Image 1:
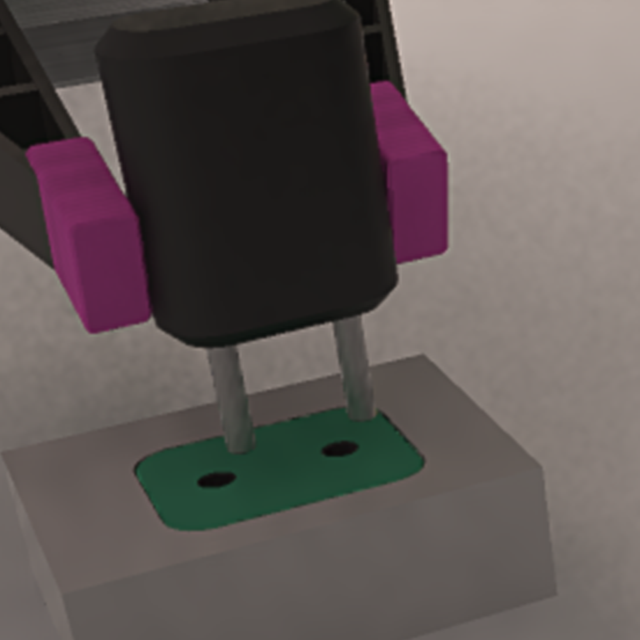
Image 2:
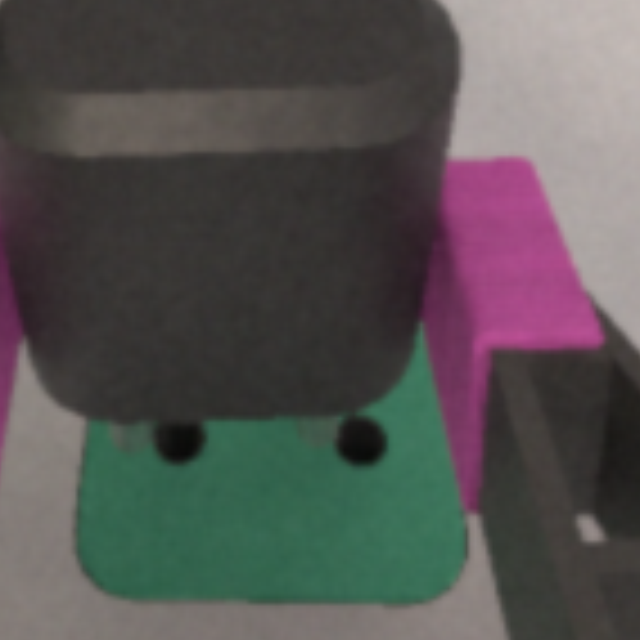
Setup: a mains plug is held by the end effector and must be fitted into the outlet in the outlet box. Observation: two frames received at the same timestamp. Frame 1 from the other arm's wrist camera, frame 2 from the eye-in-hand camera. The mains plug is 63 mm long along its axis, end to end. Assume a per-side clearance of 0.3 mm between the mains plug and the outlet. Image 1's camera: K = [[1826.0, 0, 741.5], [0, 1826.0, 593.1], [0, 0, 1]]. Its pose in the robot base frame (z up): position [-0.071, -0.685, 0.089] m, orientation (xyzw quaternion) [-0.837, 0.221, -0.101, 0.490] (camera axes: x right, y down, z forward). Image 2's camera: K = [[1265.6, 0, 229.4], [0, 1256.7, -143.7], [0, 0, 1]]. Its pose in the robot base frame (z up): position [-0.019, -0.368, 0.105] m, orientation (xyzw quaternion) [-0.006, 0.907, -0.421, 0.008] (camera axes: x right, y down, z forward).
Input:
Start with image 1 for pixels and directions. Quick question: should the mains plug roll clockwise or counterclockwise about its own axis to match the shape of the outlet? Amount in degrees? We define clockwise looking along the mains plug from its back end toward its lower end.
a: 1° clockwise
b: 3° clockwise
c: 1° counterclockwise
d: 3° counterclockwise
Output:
b
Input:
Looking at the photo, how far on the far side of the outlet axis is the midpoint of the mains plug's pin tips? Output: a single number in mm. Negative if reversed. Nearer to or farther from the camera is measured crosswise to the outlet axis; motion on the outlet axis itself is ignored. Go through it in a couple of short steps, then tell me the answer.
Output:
Image 1: lower end at (303, 433), outlet at (278, 464)
Image 2: lower end at (224, 431), outlet at (269, 439)
Let g be the gap along the axis, d the offset away from image 1's camera, and s the offset to the right in image 1
s ≈ 4.4 mm
In image 1 it looks 3.9 mm out along the axis: 0.91 g + 0.41 d = 3.9
In image 2 it looks 0.5 mm out along the axis: 0.42 g - 0.89 d + 0.16 s = 0.5
Solving: g = 3.4 mm, d = 1.9 mm
Answer: 1.9
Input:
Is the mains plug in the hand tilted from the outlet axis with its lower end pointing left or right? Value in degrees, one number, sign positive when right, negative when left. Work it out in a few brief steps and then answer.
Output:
Lower end at (303, 433)
50 mm back along its center line: (242, 103)
If it were straight, that would be at (242, 103)
The difference has a component of 0.0 px left
At about 7.46 px/mm, that's 0.0 / 7.46 = 0.0 mm
Its back end leans asin(0.0 / 50) = 0° that way
Answer: 0
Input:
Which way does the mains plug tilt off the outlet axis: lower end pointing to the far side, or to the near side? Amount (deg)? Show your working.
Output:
If it were straight, the mains plug would be seen about 67° from end-on
It's seen about 67° from end-on
Its back end leans 67 - 67 = 0°
Answer: 0°
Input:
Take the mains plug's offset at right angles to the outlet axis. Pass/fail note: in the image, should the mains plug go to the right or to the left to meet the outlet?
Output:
To the left
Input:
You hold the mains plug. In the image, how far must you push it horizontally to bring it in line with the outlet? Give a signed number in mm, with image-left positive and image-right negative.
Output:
+4.4 mm
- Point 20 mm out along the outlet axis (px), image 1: (255, 340)
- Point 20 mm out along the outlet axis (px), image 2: (272, 342)
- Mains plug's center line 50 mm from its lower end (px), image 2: (216, 131)
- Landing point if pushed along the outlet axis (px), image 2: (225, 447)
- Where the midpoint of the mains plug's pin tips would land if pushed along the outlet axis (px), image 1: (307, 454)
